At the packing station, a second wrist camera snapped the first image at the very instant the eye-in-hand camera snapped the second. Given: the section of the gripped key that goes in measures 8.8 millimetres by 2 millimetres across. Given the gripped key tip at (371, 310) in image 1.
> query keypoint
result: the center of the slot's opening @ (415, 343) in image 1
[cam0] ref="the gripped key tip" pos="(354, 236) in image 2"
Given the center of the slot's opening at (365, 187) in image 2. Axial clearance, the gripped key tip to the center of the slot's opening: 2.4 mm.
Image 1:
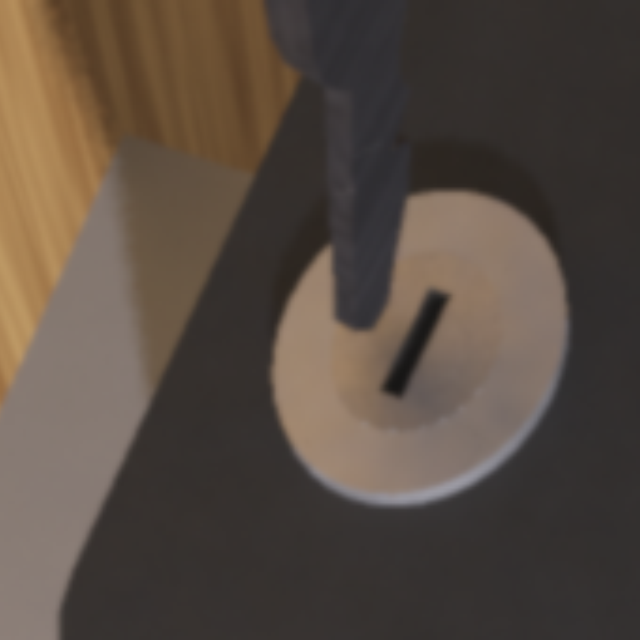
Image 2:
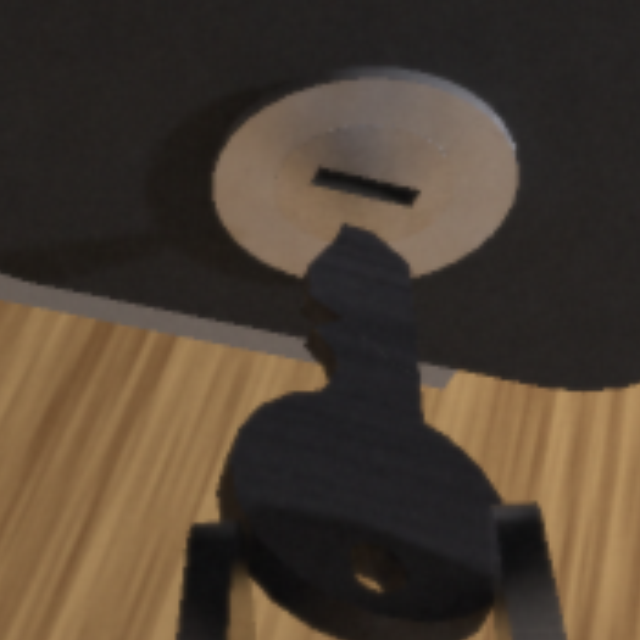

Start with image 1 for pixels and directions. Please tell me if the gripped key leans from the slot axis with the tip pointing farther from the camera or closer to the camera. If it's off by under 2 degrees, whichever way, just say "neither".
Farther

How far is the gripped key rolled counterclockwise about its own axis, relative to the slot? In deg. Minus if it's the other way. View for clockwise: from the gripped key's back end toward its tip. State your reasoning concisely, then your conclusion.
Across its tip, its midline runs from (360, 304) to (382, 315)
Matched to the slot, that would run from (360, 304) to (382, 315)
So it's rolled about 0°
Answer: 0

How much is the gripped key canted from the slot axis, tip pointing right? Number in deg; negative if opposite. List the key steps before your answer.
Tip at (371, 310)
20 mm back along its center line: (370, 53)
If it were straight, that would be at (296, 59)
The difference has a component of 74.9 px right
At about 15.96 px/mm, that's 74.9 / 15.96 = 4.7 mm
Its back end leans asin(4.7 / 20) = 14° that way, so its tip points left
Answer: -14
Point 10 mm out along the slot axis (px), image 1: (386, 236)
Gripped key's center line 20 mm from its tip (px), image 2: (361, 398)
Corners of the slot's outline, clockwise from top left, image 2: (318, 166), (421, 189), (411, 207), (309, 184)
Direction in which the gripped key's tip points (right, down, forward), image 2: [-0.01, -0.44, 0.90]
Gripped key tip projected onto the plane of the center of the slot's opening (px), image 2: (352, 214)
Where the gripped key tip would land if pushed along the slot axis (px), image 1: (378, 333)

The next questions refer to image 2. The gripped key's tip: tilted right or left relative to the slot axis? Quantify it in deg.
0 degrees
